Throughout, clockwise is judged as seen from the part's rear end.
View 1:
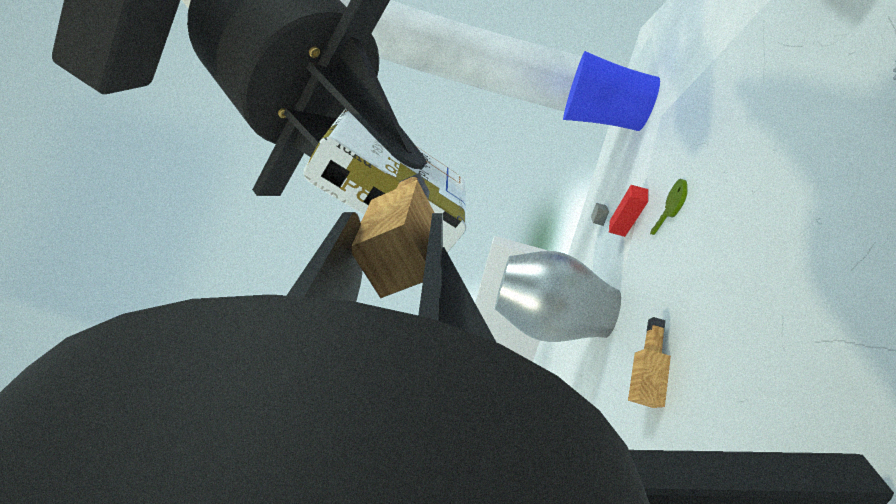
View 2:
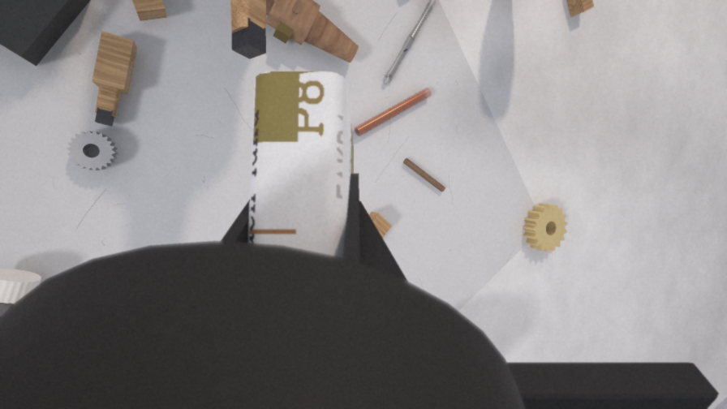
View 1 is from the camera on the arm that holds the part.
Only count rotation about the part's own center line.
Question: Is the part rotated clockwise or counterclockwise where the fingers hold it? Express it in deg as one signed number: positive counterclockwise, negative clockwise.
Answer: 25.4

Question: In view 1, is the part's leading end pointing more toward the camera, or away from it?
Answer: away

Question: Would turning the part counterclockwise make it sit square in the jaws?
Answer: no
